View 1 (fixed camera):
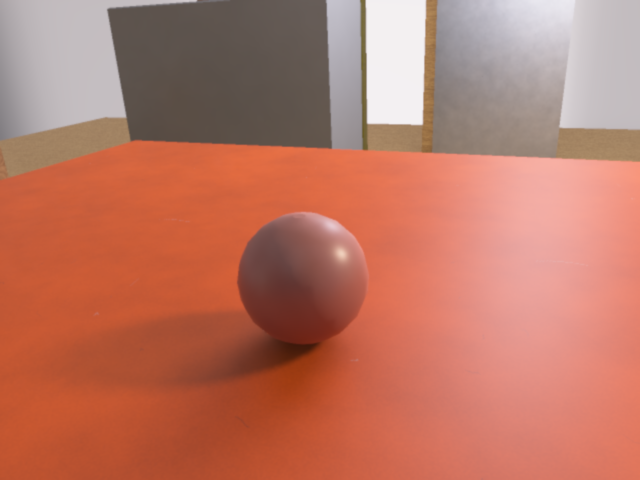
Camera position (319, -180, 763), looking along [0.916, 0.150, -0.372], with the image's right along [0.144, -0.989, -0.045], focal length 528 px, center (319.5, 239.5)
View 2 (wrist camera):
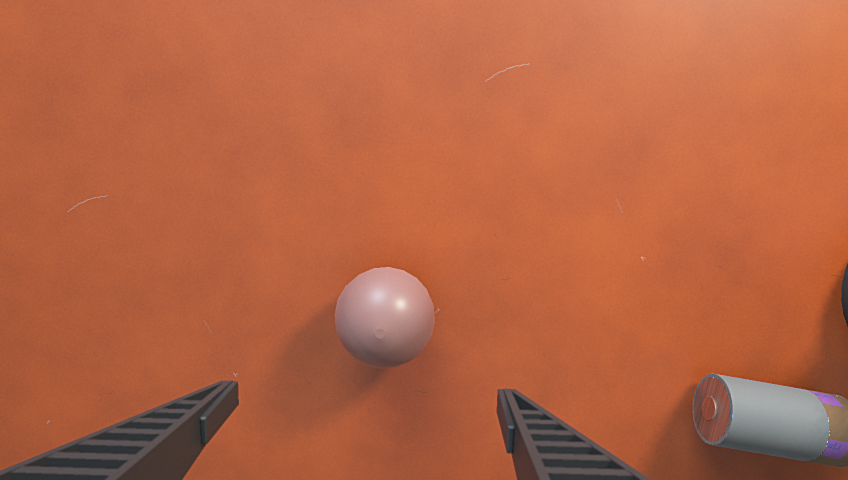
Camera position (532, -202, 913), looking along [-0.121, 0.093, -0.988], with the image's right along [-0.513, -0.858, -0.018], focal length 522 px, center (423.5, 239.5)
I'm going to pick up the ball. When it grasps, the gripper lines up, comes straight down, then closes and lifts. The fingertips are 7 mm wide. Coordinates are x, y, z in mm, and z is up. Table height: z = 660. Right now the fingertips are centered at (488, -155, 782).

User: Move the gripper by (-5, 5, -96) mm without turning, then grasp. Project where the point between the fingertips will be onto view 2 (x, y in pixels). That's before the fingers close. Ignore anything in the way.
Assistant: (391, 315)

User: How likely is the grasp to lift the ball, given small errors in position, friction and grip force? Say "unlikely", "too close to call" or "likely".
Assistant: likely
